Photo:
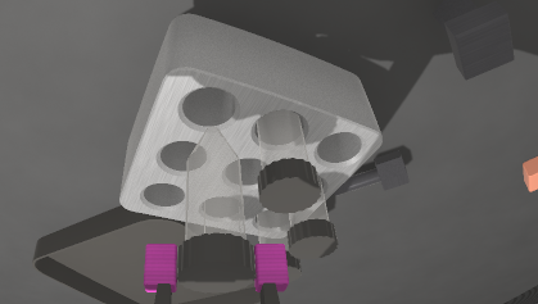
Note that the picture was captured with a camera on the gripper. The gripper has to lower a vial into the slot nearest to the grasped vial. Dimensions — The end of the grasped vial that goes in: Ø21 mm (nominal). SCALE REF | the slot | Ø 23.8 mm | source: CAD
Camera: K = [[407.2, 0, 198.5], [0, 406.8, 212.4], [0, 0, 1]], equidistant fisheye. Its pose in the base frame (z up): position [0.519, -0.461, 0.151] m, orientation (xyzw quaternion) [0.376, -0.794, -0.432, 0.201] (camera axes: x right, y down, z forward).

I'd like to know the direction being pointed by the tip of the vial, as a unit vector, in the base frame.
[0.00, 0.00, -1.00]
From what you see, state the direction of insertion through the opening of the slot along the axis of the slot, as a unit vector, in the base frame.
[0.00, 0.00, -1.00]
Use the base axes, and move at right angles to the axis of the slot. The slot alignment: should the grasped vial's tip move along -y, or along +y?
+y
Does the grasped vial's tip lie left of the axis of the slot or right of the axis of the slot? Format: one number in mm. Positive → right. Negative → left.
1.3
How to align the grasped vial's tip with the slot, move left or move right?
left
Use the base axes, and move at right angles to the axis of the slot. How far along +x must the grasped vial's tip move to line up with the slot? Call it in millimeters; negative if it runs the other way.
0.9
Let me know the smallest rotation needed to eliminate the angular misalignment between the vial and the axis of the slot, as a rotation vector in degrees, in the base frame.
[0, 0, 0]
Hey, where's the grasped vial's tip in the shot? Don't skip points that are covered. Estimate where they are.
(212, 130)
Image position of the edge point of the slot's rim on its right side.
(235, 110)
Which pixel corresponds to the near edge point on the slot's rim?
(208, 90)
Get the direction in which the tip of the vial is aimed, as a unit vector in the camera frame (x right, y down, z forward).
[0.00, -0.84, 0.55]
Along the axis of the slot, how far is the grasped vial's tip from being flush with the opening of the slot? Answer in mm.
12.2 mm
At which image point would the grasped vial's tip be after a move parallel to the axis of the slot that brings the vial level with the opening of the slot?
(212, 110)
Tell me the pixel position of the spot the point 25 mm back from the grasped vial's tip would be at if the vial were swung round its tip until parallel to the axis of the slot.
(213, 176)
